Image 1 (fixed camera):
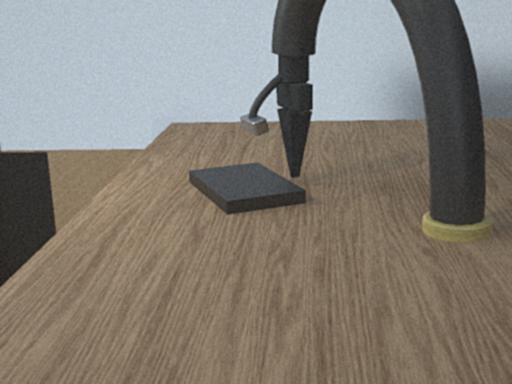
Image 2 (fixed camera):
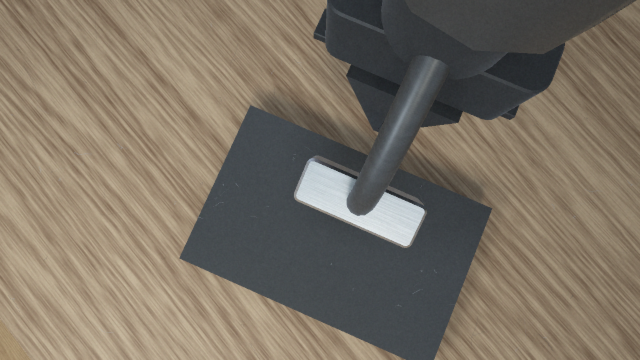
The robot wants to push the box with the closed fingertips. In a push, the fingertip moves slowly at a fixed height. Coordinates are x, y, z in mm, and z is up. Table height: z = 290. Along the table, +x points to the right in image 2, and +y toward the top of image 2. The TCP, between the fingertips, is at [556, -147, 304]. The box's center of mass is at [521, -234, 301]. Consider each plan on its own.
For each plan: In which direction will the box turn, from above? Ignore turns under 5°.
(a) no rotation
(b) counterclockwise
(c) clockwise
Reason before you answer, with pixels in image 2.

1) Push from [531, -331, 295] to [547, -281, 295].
Center of mass: [336, 232]
Path: [348, 357] to [369, 292]
Looking along the push, its line passes 39 mm right of the center of mass.
Pushing on the right turns it counterclockwise.
Answer: b

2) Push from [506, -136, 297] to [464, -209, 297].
Center of mass: [336, 232]
Path: [317, 112] to [265, 200]
Looking along the push, its line passes 62 mm right of the center of mass.
Pushing on the right turns it counterclockwise.
Answer: b
